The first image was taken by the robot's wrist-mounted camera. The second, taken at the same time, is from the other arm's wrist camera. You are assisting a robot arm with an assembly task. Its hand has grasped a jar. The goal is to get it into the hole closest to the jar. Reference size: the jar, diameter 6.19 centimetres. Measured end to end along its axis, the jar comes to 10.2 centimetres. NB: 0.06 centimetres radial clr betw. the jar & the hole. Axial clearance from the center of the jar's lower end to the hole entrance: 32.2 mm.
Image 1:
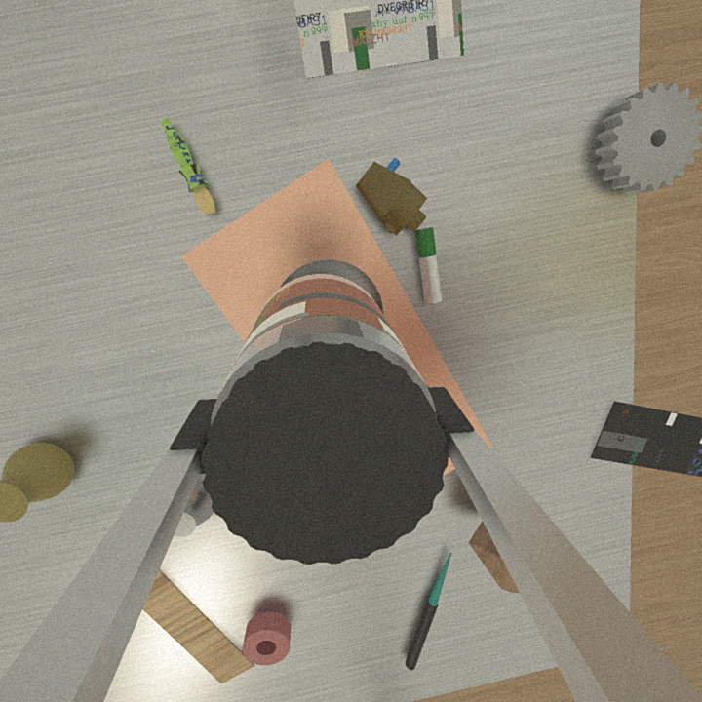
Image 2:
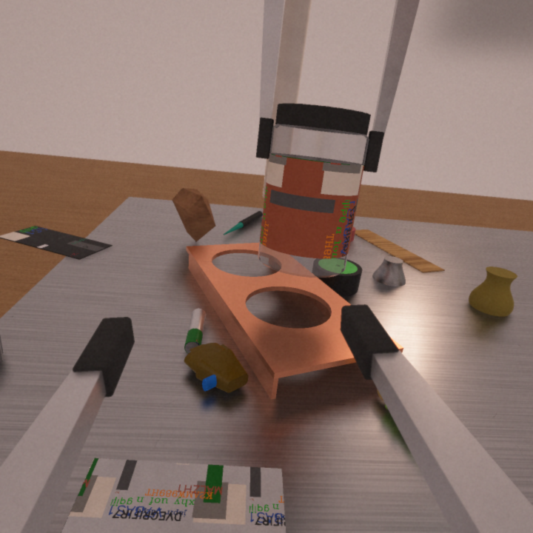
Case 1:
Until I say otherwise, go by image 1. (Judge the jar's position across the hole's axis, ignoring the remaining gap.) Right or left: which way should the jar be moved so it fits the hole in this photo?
right
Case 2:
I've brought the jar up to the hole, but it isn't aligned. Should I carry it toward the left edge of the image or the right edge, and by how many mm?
The right edge, 4.5 mm
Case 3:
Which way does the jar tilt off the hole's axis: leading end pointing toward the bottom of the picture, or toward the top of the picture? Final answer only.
up
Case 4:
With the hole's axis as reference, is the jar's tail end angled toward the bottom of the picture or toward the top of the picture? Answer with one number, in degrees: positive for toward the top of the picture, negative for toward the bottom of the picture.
-5
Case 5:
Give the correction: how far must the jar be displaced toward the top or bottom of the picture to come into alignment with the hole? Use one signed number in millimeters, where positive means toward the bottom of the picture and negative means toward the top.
-4.0 mm
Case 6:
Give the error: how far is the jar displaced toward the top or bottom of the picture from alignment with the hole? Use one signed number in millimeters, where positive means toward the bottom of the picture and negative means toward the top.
+4.0 mm
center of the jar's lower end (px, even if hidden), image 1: [321, 337]
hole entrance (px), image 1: [329, 316]
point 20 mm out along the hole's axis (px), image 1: [330, 323]
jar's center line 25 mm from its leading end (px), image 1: [322, 355]
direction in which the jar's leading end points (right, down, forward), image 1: [-0.08, -0.35, 0.93]
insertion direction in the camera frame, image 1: [-0.09, -0.27, 0.96]
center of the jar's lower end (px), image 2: [300, 263]
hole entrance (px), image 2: [288, 305]
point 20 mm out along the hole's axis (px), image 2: [291, 280]
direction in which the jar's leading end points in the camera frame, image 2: [-0.12, 0.95, 0.30]
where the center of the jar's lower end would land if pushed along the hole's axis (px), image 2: [294, 303]
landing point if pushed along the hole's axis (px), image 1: [321, 323]
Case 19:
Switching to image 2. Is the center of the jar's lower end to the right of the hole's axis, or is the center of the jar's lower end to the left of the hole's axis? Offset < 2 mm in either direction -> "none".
right
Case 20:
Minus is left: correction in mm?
-4.6 mm
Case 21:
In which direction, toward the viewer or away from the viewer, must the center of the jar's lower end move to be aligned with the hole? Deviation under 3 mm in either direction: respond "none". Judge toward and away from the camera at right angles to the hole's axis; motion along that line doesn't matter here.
toward
